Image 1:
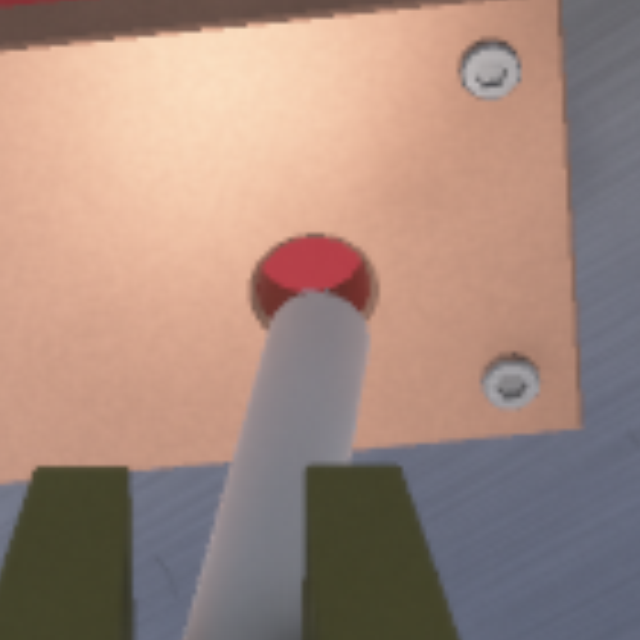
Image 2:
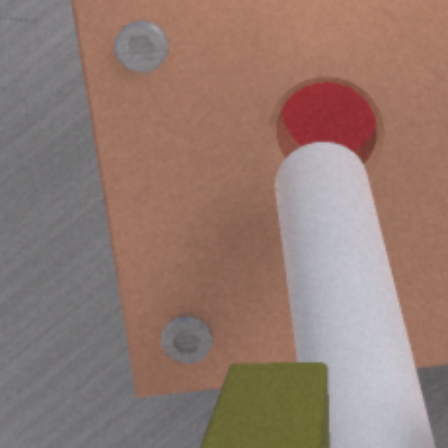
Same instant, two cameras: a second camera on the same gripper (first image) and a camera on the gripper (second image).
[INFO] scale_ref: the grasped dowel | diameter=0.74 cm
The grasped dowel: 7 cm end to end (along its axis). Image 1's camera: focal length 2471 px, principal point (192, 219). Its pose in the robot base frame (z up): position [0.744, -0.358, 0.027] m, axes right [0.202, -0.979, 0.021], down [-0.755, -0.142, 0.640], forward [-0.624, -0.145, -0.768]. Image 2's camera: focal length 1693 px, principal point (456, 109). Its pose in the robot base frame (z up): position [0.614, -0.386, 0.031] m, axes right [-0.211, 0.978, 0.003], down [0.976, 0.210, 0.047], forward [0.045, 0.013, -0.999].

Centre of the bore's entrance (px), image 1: (313, 291)
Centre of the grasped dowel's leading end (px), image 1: (318, 340)
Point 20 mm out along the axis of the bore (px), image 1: (325, 433)
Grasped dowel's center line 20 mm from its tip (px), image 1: (291, 460)
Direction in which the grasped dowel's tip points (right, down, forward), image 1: [0.13, -0.34, 0.93]
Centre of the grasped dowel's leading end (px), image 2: (321, 184)
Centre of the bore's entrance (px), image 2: (326, 133)
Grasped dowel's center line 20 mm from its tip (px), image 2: (344, 306)
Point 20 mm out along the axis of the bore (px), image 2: (313, 207)
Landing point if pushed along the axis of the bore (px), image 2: (327, 149)
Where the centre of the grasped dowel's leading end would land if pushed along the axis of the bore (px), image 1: (313, 274)
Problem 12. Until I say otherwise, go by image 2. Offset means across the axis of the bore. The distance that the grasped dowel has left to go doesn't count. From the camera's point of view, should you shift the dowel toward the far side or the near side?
The near side
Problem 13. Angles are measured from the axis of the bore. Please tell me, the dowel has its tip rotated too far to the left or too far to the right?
Too far to the left.
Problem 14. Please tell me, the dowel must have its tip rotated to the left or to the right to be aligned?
To the right.
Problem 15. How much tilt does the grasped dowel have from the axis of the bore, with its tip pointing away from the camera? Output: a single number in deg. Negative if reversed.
-6
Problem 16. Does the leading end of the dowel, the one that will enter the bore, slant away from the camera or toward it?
toward
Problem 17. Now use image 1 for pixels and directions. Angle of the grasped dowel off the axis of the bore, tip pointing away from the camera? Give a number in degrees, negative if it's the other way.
+8
